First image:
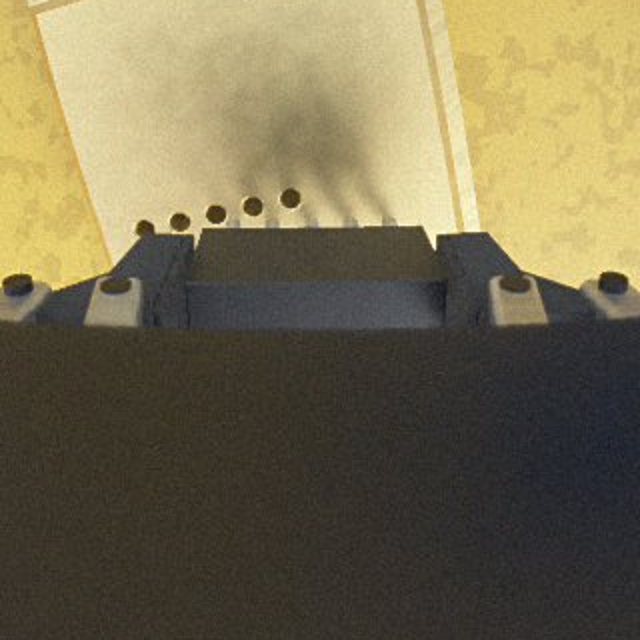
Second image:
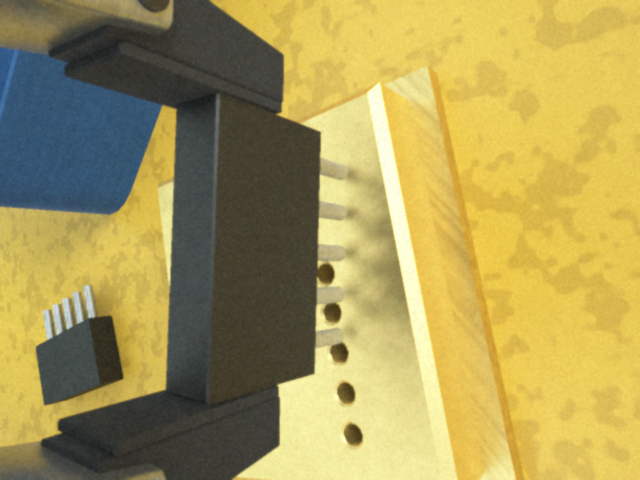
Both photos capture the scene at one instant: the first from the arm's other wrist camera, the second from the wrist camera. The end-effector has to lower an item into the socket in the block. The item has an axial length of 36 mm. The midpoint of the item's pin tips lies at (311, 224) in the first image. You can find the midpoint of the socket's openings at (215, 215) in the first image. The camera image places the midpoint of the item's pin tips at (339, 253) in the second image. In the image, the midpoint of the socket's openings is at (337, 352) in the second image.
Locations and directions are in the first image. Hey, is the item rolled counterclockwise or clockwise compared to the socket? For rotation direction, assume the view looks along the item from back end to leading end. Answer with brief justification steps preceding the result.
Across its leading end, its midline runs from (226, 225) to (396, 223)
Matched to the socket, that would run from (228, 242) to (394, 205)
So it's rolled about 12° clockwise
So: Clockwise
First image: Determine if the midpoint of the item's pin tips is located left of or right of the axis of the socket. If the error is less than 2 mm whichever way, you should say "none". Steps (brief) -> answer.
Leading end at (311, 224), socket at (215, 215)
Gap along the axis ≈ 1.8 mm
Pushed straight in, it lands at (311, 221)
Its miss has a component of 95.4 px right
Scale that way ≈ 4.83 px/mm
Offset = 95.4 / 4.83 = 19.8 mm
So: Right
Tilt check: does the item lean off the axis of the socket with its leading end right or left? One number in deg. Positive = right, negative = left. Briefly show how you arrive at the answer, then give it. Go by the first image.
Leading end at (311, 224)
30 mm back along its center line: (315, 289)
If it were straight, that would be at (311, 292)
The difference has a component of 3.5 px right
At about 6.06 px/mm, that's 3.5 / 6.06 = 0.6 mm
Its back end leans asin(0.6 / 30) = 1° that way, so its leading end points left
So: -1
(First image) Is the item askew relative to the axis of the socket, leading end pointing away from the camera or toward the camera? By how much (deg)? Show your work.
If it were straight, the item would be seen about 22° from end-on
It's seen about 21° from end-on
Its back end leans 22 - 21 = 1° toward the camera, so its leading end points away from the camera
So: Away, 1 degree
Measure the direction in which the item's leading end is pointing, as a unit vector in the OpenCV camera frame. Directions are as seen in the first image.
[-0.05, -0.29, 0.96]
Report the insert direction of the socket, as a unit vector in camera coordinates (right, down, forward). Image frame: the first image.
[-0.02, -0.31, 0.95]
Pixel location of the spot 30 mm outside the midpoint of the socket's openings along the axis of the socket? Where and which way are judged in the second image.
(227, 385)
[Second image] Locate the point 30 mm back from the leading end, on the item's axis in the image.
(225, 247)
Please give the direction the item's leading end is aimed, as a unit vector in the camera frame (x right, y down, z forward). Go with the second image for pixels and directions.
[0.59, 0.05, 0.81]
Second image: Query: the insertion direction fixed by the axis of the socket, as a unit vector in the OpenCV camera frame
[0.58, 0.03, 0.82]
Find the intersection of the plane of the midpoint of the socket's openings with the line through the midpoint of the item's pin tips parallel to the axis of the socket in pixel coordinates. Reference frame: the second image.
(344, 253)
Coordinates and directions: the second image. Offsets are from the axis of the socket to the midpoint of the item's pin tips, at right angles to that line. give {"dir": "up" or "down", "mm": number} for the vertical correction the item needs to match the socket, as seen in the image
{"dir": "down", "mm": 19.2}
